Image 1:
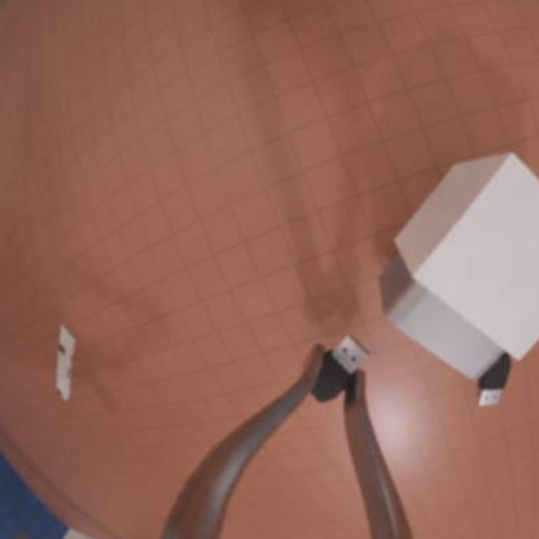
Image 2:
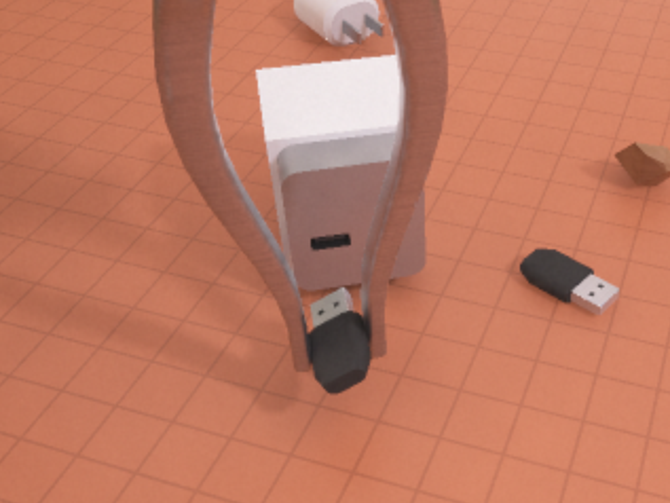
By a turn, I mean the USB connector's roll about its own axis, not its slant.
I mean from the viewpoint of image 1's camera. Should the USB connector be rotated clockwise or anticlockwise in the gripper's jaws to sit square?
anticlockwise
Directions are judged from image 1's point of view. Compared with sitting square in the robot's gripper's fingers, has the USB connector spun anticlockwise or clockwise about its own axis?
clockwise
